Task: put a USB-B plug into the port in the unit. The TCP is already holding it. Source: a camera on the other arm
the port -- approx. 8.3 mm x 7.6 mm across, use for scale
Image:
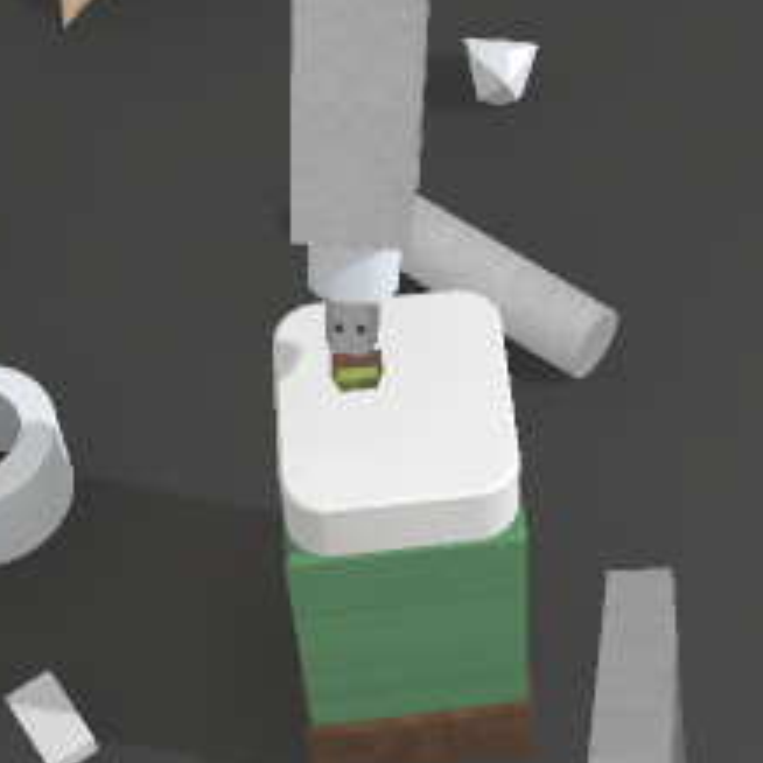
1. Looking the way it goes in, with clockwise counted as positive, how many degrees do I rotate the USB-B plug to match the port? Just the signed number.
-8
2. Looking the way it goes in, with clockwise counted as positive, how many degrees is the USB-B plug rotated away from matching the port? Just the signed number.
+8
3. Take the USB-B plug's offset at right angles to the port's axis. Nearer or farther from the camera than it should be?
nearer
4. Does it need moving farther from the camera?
Yes.
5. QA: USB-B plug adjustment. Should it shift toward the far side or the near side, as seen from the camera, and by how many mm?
Far side, 1 mm
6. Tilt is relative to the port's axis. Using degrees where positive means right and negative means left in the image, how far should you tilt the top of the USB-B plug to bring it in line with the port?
-6°
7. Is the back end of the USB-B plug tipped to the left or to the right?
right
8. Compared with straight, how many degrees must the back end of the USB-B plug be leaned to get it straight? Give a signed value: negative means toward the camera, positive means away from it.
-11°
